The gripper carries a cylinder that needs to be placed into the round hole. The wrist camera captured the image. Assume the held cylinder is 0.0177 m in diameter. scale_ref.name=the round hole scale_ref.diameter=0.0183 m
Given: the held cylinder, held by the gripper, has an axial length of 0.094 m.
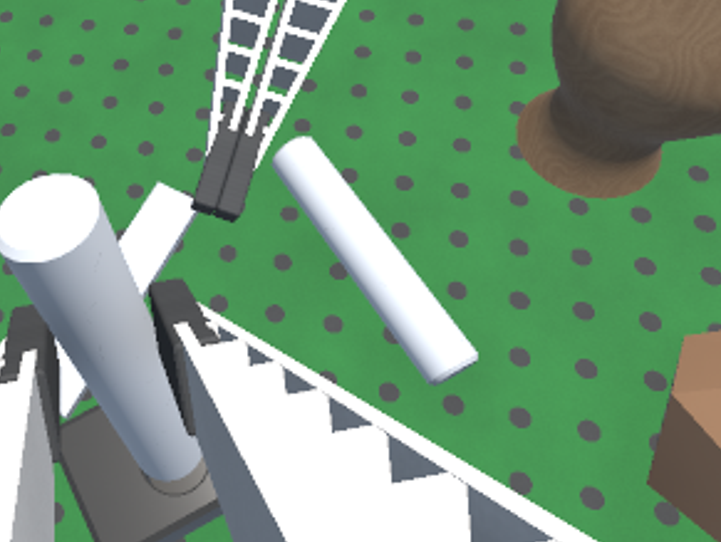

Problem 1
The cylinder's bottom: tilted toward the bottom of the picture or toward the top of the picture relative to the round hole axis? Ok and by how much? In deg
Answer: 13.3° down
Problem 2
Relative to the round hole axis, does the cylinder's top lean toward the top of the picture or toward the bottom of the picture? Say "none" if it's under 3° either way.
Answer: up
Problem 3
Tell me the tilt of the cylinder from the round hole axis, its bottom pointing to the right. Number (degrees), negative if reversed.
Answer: 8.0
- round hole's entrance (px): (174, 457)
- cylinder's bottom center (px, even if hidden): (169, 447)
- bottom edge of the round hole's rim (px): (175, 493)
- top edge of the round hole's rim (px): (173, 422)
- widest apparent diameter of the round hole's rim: 71 px
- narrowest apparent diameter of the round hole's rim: 67 px
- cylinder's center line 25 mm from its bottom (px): (146, 404)
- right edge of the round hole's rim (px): (208, 456)
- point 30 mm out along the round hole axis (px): (166, 438)
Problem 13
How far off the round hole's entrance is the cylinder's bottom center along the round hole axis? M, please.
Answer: Hard to tell when looking along the axis: about 0.000 to 0.019 m. A look from the side would settle it.
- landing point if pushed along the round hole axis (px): (173, 456)
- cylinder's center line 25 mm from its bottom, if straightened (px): (162, 429)
